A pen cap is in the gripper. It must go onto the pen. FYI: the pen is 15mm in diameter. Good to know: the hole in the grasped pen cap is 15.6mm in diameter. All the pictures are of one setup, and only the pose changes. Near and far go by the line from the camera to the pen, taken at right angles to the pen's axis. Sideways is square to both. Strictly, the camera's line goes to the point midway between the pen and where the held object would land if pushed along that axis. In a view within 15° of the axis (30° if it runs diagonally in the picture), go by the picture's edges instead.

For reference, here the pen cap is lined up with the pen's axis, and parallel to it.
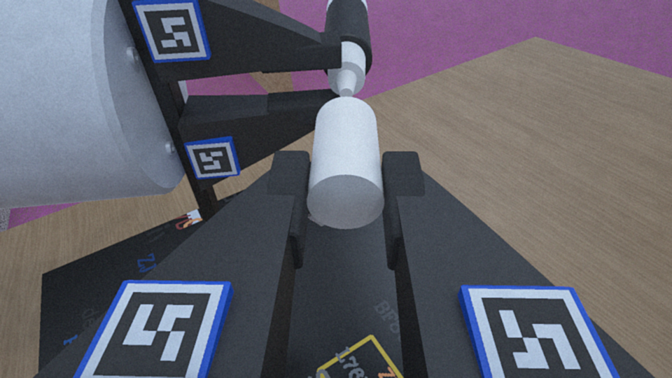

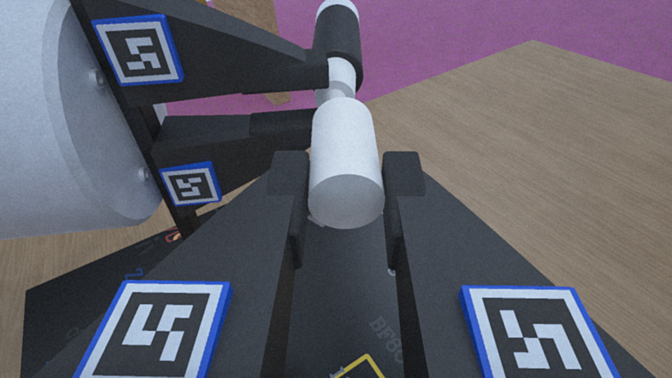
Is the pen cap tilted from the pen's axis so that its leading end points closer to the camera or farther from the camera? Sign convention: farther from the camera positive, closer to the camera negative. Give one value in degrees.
0
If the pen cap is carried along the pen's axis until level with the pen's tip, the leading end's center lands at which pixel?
x=342, y=116
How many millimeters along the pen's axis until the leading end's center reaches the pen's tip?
4 mm

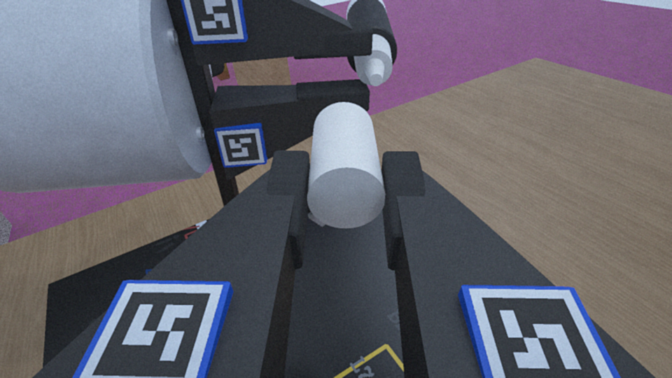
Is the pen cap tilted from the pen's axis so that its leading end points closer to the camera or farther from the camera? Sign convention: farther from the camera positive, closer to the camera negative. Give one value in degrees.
2
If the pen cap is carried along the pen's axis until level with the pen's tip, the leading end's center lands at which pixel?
x=343, y=96
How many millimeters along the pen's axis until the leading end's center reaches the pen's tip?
24 mm

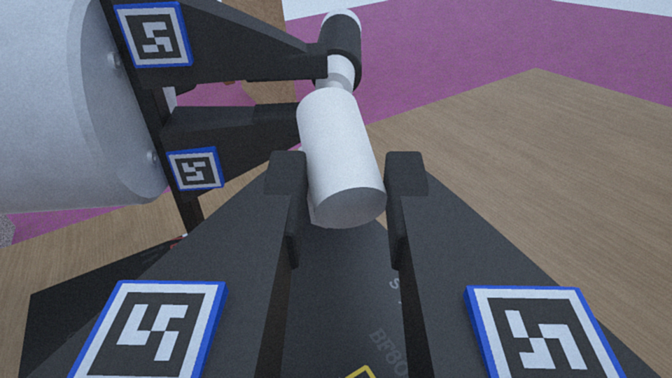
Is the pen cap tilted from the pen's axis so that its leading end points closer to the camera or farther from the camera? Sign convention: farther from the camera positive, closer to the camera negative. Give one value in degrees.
-15
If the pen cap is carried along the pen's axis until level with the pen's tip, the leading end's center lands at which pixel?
x=329, y=91
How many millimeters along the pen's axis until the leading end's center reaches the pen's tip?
15 mm

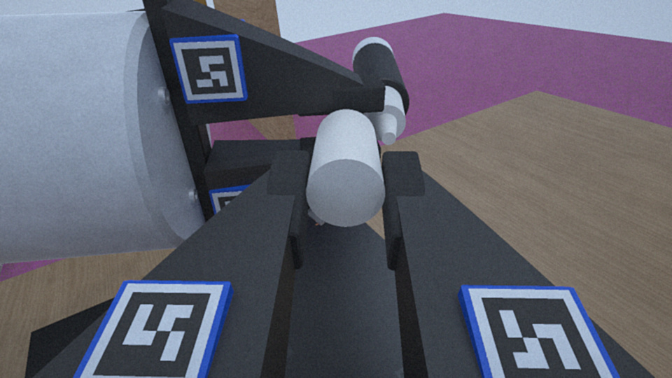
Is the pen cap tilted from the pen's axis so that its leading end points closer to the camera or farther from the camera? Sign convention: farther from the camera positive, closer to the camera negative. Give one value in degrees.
5
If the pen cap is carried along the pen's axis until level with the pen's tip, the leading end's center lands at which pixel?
x=346, y=136
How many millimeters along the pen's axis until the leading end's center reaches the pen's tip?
1 mm

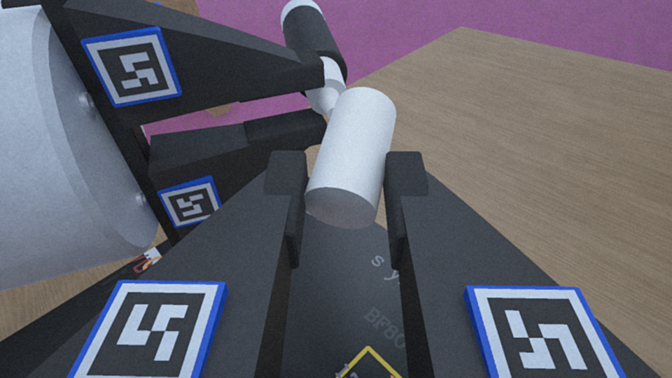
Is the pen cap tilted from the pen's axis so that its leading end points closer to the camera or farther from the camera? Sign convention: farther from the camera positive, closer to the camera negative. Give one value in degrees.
-4
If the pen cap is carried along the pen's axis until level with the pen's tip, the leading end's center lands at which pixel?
x=358, y=97
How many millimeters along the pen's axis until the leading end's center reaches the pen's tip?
9 mm

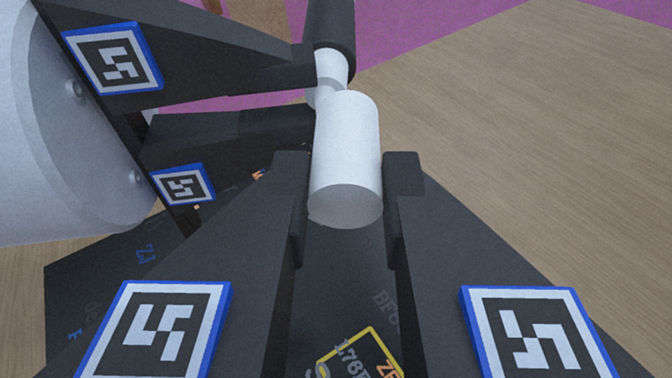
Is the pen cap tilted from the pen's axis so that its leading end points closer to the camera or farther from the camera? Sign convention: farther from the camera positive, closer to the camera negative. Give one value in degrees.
-2
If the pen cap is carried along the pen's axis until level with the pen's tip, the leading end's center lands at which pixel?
x=347, y=114
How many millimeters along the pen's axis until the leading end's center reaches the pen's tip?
0 mm

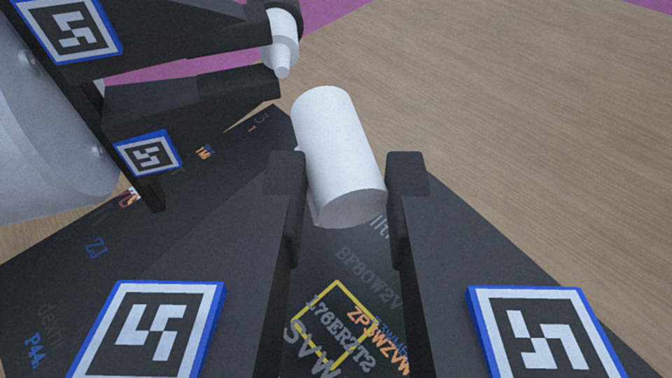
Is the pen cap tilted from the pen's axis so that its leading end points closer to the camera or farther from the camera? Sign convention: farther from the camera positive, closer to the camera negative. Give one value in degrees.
-5
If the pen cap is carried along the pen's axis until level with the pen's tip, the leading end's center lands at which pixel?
x=312, y=68
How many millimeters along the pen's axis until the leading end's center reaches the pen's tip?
21 mm
